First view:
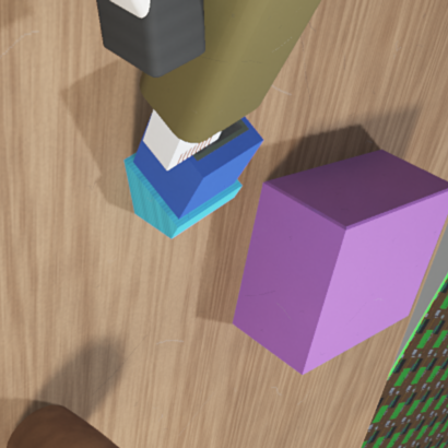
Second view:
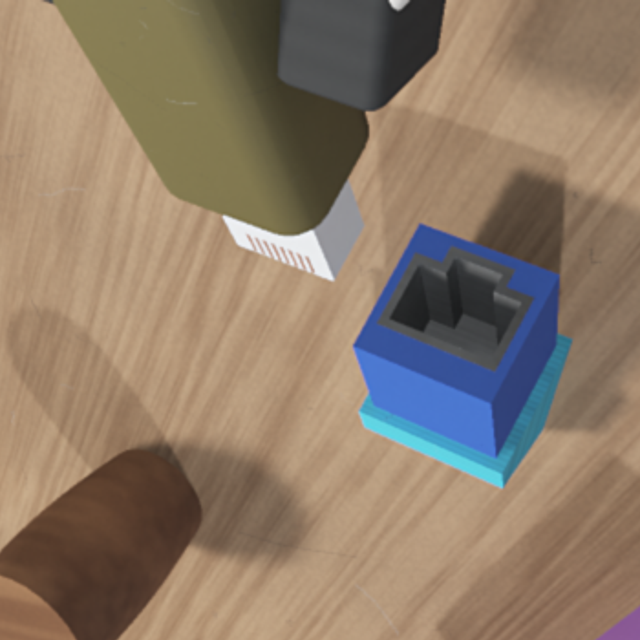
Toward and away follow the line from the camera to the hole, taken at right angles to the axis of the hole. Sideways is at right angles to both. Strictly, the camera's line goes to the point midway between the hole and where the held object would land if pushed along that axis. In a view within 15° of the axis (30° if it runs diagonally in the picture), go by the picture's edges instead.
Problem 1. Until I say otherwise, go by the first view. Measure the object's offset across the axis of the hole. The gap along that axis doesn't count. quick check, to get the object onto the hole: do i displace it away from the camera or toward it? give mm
away from the camera, 14.8 mm

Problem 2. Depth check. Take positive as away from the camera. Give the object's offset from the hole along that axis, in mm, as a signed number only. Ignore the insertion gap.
-14.8

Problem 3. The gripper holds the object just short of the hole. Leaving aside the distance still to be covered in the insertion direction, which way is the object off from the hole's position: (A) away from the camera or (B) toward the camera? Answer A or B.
B

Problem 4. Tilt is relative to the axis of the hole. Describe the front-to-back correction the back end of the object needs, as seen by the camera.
Leaning away from the camera

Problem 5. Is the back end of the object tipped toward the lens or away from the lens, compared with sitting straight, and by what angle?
Toward the lens, 2°

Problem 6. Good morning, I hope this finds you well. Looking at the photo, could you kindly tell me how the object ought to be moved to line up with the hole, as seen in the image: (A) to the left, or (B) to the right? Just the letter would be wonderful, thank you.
B

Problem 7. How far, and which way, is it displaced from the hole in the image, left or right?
3.5 mm left

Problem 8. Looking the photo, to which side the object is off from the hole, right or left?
Left
